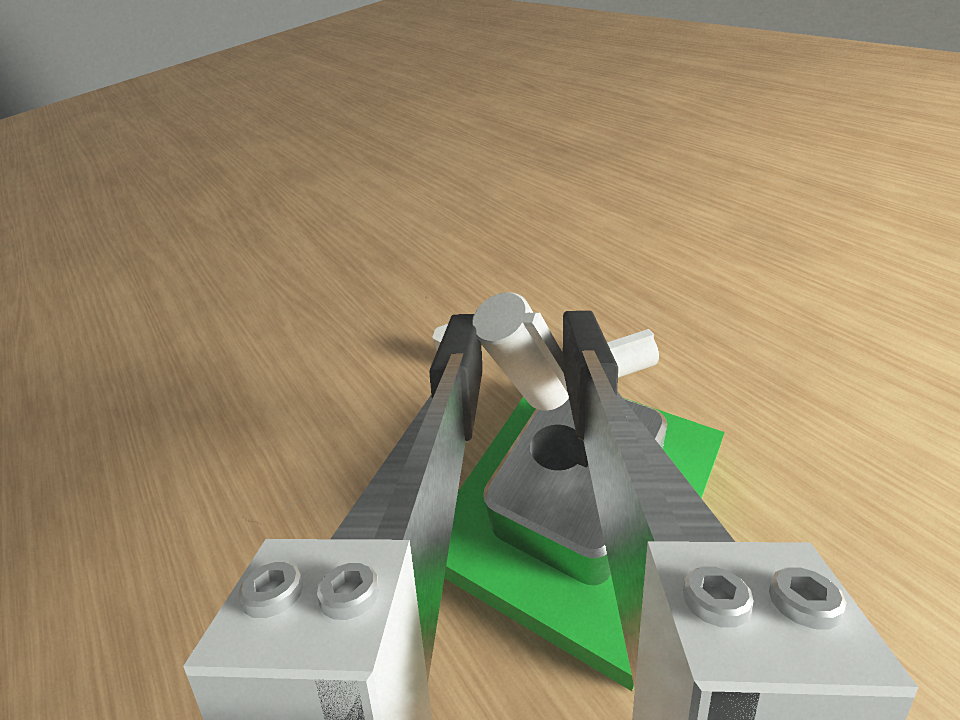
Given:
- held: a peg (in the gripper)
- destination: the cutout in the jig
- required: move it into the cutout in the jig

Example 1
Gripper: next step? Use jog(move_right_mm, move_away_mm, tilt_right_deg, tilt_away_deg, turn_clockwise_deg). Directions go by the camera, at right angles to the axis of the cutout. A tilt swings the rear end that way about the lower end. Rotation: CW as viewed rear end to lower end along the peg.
jog(1.8, -10.5, 16, 13, 8)
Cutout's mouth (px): [557, 446]
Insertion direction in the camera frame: [0.14, 0.70, 0.70]
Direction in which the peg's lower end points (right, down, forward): [0.41, 0.48, 0.77]
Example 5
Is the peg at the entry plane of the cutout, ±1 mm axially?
No
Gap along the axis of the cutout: 20.8 mm
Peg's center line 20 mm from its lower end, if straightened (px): [546, 348]
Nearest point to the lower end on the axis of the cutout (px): [555, 411]
